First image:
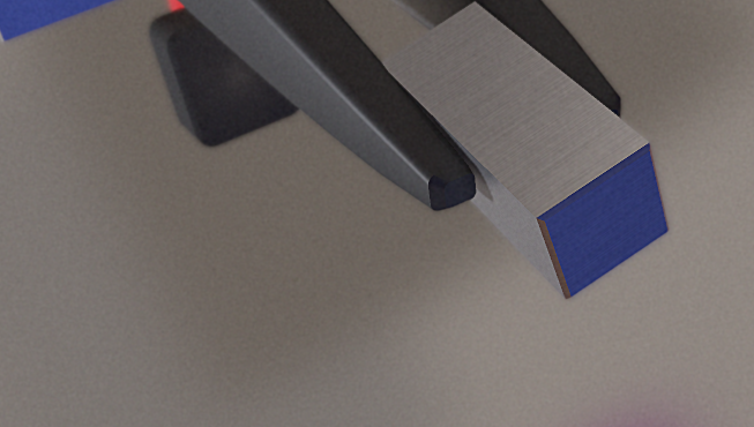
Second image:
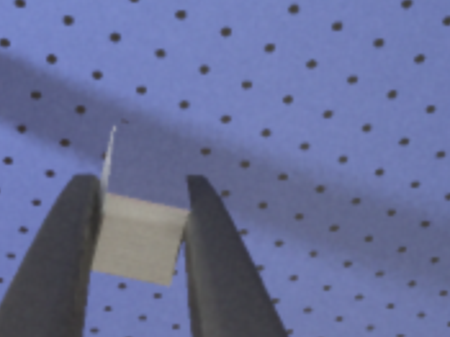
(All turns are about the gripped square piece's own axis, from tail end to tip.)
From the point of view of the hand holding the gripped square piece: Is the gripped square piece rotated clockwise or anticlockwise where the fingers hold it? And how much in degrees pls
clockwise, 13°
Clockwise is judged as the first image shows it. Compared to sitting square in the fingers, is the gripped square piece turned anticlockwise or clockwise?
anticlockwise
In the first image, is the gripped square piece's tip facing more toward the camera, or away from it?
toward
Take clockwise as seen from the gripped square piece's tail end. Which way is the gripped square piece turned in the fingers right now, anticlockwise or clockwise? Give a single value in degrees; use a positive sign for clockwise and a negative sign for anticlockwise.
+13
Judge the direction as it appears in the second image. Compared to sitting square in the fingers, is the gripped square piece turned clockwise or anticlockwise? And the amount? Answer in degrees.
clockwise, 13°
